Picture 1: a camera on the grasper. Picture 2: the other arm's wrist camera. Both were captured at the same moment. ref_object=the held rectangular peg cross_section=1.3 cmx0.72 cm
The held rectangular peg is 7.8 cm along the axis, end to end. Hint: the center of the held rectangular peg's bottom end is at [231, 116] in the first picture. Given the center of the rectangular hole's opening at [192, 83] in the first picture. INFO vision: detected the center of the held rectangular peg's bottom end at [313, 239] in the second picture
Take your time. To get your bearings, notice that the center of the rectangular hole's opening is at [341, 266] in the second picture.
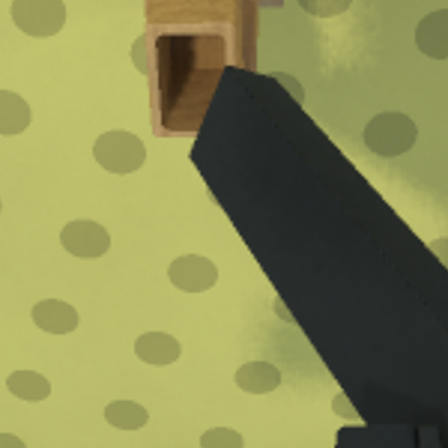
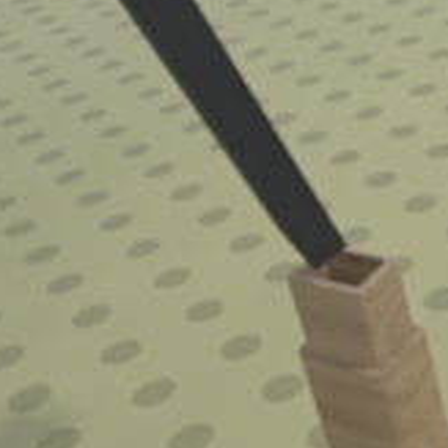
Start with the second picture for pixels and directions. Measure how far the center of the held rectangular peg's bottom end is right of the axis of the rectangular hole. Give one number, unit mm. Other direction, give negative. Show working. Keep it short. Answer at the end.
Tip at [313, 239], rectangular hole at [341, 266]
Gap along the axis ≈ 9.9 mm
Pushed straight in, it lands at [326, 284]
Its miss has a component of 18.6 px left
Scale that way ≈ 5.65 px/mm
Offset = 18.6 / 5.65 = 3.3 mm
Answer: -3.3
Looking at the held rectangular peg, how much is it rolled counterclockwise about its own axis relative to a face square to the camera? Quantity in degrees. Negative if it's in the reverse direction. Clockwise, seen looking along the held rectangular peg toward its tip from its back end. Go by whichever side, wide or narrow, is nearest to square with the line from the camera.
+6
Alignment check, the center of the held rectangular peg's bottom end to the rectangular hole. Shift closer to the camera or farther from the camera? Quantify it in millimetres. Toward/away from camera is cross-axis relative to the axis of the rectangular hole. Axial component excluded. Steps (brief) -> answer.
The second picture: tip at [313, 239], rectangular hole at [341, 266]
The first picture: tip at [231, 116], rectangular hole at [192, 83]
Let g be the gap along the axis, d the offset away from the second picture's camera, and s the offset to the right in the second picture
s ≈ -3.3 mm
In the second picture it looks 6.0 mm out along the axis: 0.85 g + 0.53 d + 0.01 s = 6.0
In the first picture it looks 5.3 mm across the axis (right is positive): -0.56 d - 0.83 s = 5.3
Solving: g = 9.9 mm, d = -4.6 mm
Answer: farther, 4.6 mm
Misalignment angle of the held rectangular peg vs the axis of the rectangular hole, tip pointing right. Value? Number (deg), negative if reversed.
+11
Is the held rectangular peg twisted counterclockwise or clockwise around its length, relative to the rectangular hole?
clockwise
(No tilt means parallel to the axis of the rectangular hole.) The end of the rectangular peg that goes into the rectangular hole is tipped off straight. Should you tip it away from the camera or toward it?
toward
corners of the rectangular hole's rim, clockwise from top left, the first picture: [155, 34], [224, 34], [228, 130], [162, 130]
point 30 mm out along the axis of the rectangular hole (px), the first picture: [175, 222]
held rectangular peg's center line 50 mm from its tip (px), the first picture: [407, 345]
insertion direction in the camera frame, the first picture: [-0.02, -0.45, 0.89]
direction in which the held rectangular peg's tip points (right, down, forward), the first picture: [-0.37, -0.33, 0.87]
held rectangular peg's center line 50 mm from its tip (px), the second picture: [180, 36]
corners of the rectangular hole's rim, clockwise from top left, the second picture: [294, 273], [325, 246], [387, 260], [358, 287]
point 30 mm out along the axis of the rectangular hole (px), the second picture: [300, 123]
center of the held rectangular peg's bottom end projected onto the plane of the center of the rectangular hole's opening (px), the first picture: [234, 76]
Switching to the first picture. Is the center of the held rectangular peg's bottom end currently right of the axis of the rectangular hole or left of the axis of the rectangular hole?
right
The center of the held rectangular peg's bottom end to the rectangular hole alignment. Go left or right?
left
